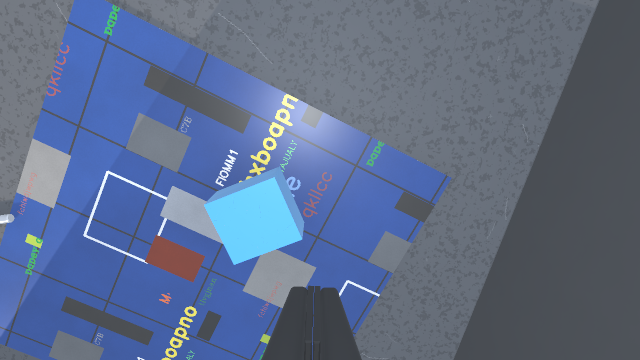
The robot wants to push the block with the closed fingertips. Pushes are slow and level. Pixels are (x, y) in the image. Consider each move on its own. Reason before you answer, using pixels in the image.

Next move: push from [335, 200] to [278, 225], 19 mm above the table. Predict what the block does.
Center of mass: [257, 214]
Looking along the push, its line passes 11 mm left of the center of mass.
Pushing on the left turns it clockwise.
Answer: It slides, and turns clockwise by about 25° (seen from above).

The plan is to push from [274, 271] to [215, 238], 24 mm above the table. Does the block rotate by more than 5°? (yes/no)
Center of mass: [257, 214]
Looking along the push, its line passes 23 mm left of the center of mass.
Pushing on the left turns it clockwise.
Answer: yes

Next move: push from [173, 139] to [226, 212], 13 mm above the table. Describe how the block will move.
Center of mass: [257, 214]
Looking along the push, its line passes 16 mm right of the center of mass.
Pushing on the right turns it counterclockwise.
Answer: It slides, and turns counterclockwise by about 30° (seen from above).

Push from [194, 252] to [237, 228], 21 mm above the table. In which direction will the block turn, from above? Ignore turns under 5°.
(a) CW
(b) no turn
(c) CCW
Center of mass: [257, 214]
The line of the push goes through the center of mass.
That leaves almost no lever to turn it.
Answer: b
